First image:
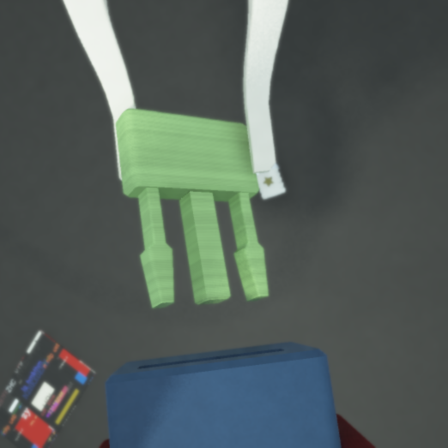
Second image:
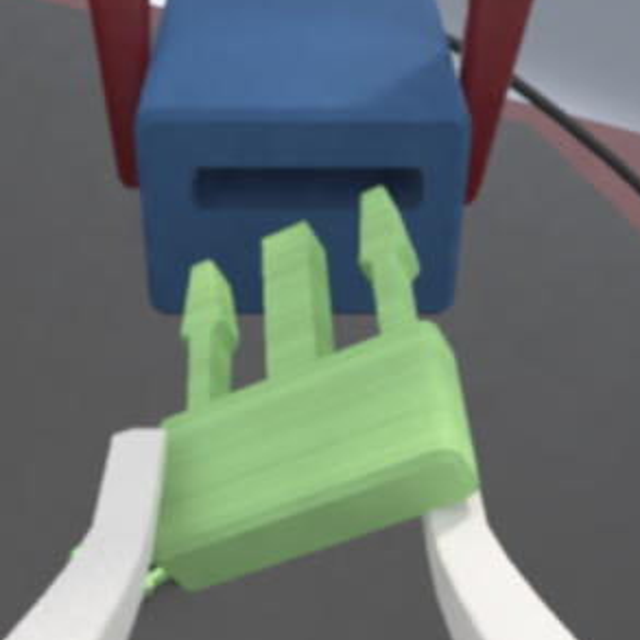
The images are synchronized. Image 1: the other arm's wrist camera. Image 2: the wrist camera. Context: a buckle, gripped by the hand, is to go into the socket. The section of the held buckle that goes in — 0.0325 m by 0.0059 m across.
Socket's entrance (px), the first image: (211, 358)
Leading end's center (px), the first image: (213, 301)
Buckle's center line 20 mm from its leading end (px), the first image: (200, 222)
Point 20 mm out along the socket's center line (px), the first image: (201, 272)
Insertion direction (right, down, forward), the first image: [0.12, 0.98, -0.18]
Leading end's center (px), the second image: (293, 242)
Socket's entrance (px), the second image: (306, 189)
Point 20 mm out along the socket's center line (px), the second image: (308, 262)
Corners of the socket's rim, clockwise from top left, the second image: (189, 167), (424, 167), (421, 210), (191, 210)
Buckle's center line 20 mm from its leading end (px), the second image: (300, 344)
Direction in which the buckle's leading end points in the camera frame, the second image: [-0.04, -0.69, 0.72]
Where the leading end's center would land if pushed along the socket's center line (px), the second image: (293, 197)
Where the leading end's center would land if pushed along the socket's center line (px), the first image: (219, 356)
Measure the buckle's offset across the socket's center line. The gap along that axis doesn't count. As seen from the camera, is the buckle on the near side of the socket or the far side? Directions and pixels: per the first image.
far
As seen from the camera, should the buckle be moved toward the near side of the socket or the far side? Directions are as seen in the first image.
near
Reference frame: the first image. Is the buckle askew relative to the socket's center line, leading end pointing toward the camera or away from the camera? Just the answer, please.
Toward
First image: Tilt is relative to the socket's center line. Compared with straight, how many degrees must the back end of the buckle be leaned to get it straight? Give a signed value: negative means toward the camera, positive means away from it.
-8°
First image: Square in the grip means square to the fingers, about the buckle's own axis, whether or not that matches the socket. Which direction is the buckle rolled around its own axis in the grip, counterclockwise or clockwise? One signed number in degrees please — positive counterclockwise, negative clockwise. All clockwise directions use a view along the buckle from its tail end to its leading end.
27
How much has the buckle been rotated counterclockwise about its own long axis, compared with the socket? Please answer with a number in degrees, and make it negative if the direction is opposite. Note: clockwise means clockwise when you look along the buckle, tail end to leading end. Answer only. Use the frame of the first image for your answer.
27
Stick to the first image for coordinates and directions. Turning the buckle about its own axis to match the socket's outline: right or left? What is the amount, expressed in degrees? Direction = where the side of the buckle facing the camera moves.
Left, 27 degrees
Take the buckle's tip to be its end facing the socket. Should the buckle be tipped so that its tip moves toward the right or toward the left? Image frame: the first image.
Its tip should move toward the left.
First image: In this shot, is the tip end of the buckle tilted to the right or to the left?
It's tilted to the right.
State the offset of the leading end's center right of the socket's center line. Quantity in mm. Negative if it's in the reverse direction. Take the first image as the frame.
1.9
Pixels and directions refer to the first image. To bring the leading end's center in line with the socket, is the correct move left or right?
Left
